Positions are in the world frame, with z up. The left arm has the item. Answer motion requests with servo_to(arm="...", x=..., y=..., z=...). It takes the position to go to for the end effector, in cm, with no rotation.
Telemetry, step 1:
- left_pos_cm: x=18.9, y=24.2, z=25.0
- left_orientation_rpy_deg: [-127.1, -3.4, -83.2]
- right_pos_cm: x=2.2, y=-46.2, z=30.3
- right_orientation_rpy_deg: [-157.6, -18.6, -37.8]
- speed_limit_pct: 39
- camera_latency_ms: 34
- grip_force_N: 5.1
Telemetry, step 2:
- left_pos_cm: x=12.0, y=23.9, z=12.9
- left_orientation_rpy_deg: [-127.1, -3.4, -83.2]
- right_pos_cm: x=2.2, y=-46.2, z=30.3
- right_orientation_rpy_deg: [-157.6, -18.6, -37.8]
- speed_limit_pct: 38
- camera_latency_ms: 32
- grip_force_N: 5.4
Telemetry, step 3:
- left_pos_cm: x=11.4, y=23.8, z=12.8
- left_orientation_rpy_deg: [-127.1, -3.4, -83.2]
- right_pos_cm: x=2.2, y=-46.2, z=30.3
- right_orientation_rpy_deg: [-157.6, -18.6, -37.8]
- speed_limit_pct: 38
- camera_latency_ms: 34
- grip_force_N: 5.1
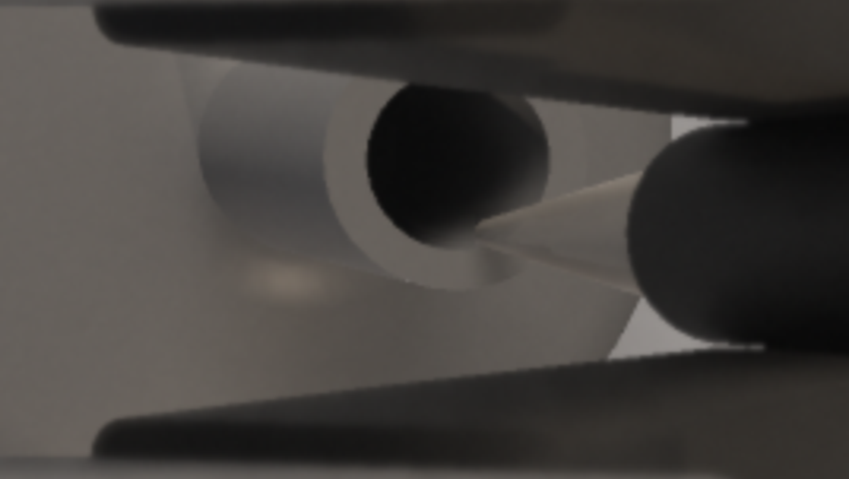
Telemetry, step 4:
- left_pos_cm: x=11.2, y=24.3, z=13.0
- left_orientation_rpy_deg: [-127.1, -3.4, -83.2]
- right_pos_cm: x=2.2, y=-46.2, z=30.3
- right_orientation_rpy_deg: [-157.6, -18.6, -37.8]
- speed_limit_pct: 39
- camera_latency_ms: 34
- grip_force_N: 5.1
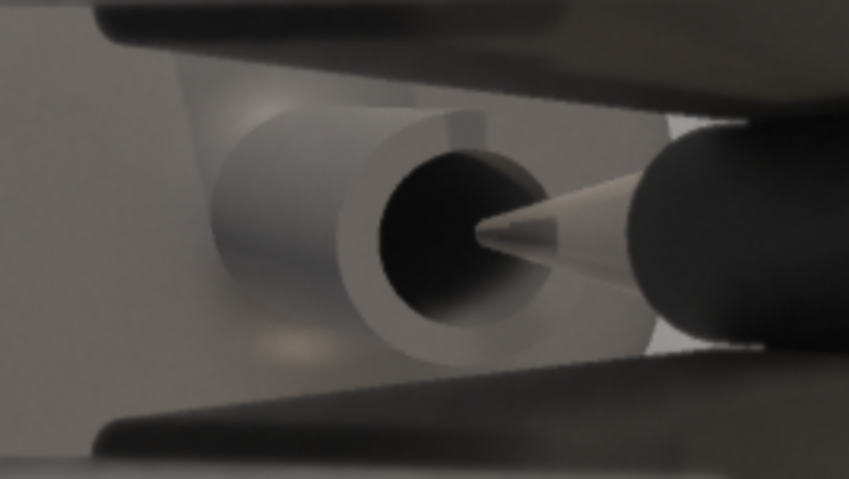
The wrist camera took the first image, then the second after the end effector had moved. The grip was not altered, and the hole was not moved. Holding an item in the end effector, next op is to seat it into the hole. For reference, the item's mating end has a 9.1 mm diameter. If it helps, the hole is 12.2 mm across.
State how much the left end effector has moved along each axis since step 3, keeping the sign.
x=-0.2, y=0.5, z=0.2
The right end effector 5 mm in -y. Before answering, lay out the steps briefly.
Now at x=2.2, y=-46.2, z=30.3
Move by x=0.0, y=-0.5, z=0.0
x: 2.2 + 0.0 = 2.2
y: -46.2 - 0.5 = -46.7
z: 30.3 + 0.0 = 30.3
Answer: servo_to(arm="right", x=2.2, y=-46.7, z=30.3)
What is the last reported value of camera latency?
34 ms
